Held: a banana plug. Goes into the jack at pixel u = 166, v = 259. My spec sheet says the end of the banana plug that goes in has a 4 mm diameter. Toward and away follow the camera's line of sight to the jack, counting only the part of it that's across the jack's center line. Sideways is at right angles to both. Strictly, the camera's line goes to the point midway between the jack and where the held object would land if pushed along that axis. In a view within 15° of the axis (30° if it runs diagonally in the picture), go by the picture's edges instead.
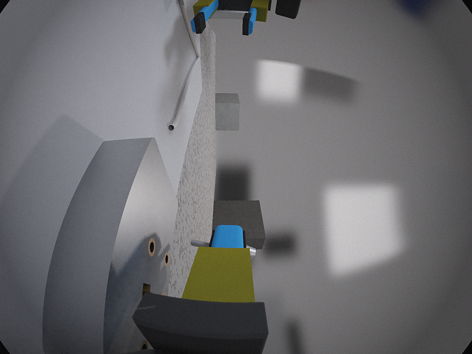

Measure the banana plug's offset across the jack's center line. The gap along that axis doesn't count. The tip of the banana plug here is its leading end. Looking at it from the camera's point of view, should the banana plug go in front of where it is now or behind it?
front
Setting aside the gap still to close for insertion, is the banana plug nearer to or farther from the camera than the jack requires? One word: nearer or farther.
farther
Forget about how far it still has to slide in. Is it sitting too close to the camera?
No
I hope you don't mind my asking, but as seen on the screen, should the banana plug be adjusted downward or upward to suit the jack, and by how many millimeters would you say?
Downward, 11.0 mm
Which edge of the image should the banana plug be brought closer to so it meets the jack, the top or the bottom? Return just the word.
bottom
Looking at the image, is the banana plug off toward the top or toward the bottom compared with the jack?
It's off toward the top of the image.
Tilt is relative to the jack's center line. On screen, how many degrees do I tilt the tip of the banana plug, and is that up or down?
10°, down
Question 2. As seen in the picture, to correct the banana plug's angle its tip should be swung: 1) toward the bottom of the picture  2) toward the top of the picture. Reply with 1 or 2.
1
